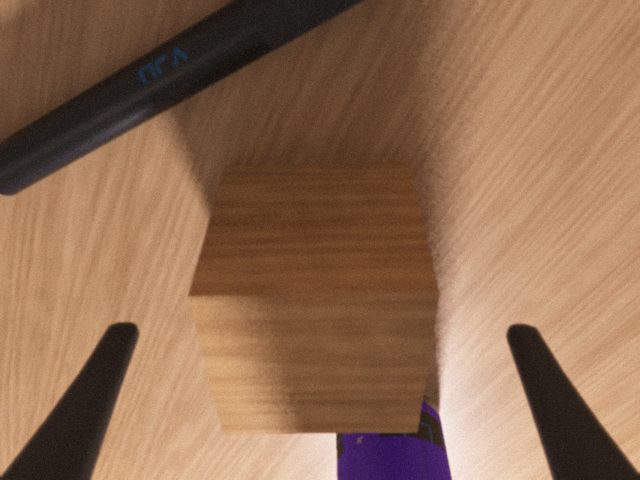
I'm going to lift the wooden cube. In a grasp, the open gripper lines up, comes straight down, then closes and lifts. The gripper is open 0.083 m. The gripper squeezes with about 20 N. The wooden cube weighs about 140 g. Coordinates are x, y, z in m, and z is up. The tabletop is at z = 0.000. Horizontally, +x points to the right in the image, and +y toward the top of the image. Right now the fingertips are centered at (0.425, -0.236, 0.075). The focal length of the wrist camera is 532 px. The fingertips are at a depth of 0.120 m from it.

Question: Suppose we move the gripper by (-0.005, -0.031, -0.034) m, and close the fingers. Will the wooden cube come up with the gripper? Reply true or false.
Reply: true
